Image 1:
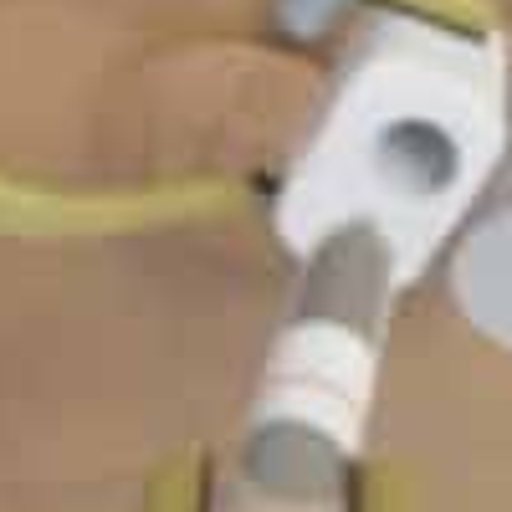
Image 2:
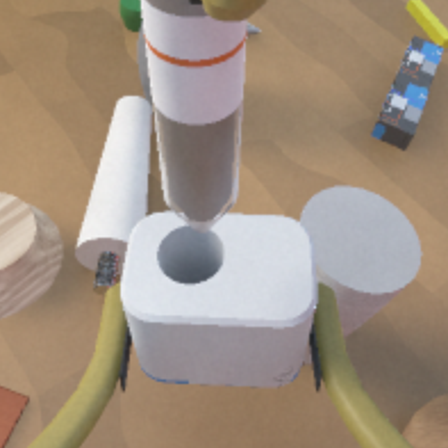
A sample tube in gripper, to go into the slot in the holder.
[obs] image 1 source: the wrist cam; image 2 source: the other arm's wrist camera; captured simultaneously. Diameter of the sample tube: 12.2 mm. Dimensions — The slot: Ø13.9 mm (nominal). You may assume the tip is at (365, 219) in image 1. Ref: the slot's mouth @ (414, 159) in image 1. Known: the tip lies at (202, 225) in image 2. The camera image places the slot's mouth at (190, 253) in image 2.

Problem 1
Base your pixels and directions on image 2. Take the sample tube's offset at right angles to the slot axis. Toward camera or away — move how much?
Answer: 5.0 mm away from the camera.
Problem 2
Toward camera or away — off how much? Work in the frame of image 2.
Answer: 5.0 mm toward the camera.
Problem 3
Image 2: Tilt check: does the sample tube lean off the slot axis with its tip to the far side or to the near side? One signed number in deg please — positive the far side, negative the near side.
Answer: 2
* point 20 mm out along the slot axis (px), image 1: (403, 229)
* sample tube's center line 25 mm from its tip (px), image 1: (334, 323)
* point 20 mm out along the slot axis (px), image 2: (185, 193)
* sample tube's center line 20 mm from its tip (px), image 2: (199, 154)
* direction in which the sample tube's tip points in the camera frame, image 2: [-0.01, 0.66, 0.75]
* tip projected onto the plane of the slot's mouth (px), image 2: (204, 274)
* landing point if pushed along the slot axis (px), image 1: (377, 160)
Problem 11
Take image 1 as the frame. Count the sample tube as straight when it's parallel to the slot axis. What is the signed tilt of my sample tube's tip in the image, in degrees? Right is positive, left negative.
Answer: 2°
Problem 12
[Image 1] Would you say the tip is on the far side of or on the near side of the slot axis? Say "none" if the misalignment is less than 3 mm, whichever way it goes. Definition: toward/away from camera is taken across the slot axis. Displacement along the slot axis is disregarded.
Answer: none
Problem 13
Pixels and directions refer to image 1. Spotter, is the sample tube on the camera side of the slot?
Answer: No
